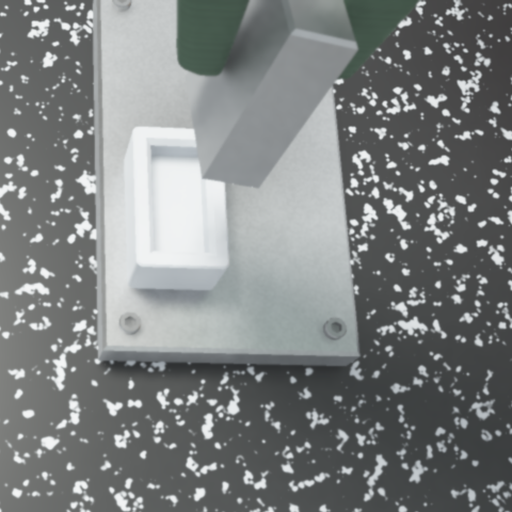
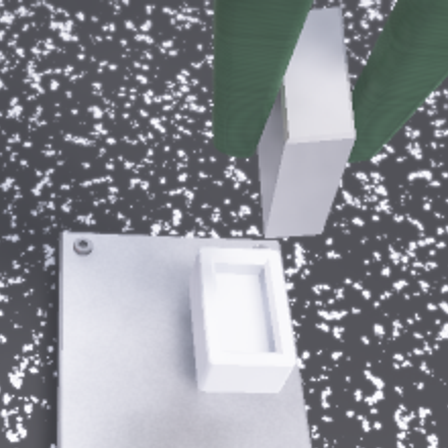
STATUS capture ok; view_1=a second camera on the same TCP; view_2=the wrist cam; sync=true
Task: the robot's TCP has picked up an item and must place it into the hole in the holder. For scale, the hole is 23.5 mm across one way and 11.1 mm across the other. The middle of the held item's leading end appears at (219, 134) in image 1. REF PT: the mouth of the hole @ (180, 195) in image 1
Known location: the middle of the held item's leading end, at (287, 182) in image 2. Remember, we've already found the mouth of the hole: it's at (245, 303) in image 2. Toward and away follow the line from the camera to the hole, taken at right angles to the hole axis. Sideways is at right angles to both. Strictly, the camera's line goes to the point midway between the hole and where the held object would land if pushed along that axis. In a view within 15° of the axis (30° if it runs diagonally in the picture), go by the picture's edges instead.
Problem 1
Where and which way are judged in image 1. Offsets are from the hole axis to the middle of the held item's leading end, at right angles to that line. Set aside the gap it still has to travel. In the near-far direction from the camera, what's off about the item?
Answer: It's too near the camera.

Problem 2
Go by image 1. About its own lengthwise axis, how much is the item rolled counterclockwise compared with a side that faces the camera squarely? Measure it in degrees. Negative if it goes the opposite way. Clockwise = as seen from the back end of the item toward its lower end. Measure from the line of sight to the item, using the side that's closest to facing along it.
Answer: 30

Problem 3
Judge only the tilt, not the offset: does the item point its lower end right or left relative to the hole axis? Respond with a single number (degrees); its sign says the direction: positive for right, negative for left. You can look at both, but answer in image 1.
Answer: -4

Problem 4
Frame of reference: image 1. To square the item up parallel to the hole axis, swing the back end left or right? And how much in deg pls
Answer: left, 4 degrees

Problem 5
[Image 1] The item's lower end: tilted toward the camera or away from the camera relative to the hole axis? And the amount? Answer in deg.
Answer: toward, 16 degrees

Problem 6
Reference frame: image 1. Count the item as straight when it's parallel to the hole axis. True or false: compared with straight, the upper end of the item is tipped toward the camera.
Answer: False
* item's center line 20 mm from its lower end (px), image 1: (281, 29)
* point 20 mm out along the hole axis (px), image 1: (207, 138)
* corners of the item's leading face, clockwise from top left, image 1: (187, 83), (234, 92), (253, 187), (202, 179)
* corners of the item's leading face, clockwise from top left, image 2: (259, 134), (307, 129), (317, 233), (267, 237)
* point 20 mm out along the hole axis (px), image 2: (272, 237)
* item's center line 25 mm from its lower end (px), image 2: (311, 84)
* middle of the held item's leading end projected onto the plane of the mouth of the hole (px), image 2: (246, 285)
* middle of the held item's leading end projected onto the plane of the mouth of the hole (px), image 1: (178, 217)
